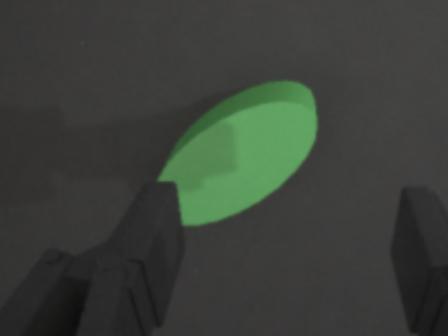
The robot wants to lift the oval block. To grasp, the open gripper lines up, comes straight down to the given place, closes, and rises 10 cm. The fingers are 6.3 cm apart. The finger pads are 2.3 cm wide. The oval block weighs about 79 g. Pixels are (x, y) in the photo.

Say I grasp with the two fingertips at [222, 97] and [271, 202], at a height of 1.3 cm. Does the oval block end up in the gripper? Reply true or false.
true
